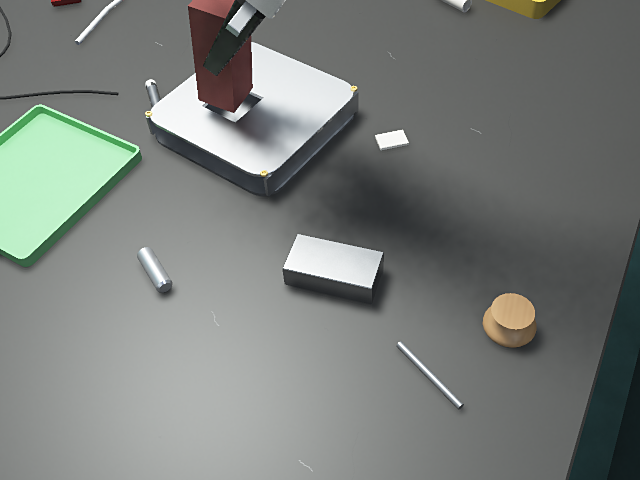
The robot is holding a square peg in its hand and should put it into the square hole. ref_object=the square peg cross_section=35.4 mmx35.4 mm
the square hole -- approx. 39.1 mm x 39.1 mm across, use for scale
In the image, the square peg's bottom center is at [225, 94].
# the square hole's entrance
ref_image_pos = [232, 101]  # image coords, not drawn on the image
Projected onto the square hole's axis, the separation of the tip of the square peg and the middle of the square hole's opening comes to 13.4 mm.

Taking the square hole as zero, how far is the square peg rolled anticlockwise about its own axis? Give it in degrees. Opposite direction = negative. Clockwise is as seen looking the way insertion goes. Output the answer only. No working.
13

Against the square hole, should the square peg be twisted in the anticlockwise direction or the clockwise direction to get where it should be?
clockwise

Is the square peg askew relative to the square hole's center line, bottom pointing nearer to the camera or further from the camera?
further

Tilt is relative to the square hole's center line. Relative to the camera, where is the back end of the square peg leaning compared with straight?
Toward the camera

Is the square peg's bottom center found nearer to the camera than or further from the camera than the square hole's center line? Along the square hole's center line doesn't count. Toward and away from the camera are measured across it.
nearer

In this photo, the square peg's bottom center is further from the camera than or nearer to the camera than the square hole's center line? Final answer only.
nearer

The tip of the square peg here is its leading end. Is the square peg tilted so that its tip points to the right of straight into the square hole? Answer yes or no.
no

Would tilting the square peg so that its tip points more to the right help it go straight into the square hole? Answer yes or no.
yes

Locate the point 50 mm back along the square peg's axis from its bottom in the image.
[222, 49]

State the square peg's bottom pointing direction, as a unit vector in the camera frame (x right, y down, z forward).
[-0.05, 0.58, 0.81]

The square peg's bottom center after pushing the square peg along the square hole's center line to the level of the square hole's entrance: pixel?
[228, 105]

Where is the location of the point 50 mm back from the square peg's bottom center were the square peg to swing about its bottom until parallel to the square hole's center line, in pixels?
[217, 47]
